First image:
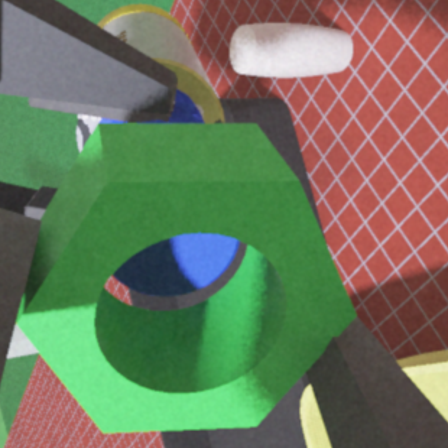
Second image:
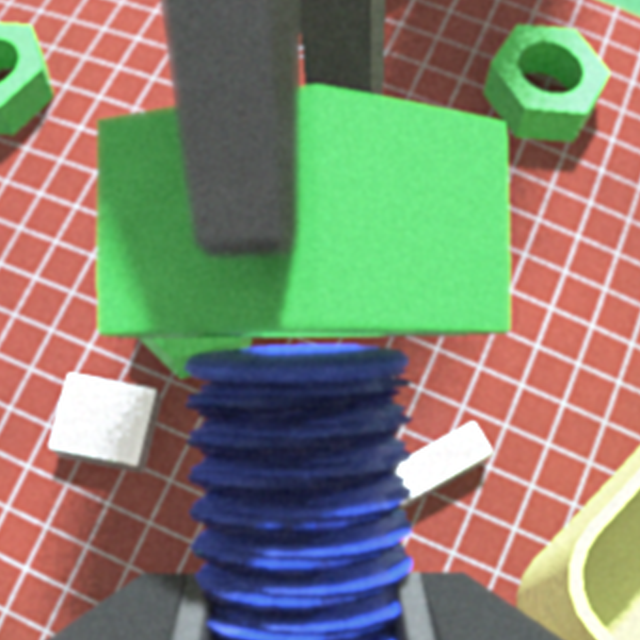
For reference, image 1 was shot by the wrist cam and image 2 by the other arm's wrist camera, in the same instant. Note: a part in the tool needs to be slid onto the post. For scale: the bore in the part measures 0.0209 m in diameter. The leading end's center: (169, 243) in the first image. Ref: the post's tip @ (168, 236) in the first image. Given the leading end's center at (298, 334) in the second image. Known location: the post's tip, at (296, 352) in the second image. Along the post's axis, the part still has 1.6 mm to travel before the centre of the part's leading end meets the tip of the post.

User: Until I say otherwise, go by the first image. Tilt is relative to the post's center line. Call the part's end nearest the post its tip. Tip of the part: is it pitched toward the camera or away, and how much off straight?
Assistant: Toward, 2°
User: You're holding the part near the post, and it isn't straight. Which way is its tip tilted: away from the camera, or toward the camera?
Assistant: toward
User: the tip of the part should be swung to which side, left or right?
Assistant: right
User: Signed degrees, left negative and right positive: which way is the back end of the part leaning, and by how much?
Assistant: +3°
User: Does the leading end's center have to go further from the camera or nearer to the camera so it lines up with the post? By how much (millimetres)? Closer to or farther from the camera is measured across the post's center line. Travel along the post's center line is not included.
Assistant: Nearer, 0.2 mm
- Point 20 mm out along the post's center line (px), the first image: (182, 323)
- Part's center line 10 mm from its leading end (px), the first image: (181, 285)
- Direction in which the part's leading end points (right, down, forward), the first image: [-0.10, -0.53, 0.84]
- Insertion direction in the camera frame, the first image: [-0.03, -0.51, 0.86]
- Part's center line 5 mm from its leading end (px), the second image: (298, 276)
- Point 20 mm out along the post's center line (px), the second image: (289, 122)
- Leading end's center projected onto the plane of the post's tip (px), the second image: (299, 352)
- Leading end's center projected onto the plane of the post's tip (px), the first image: (168, 238)
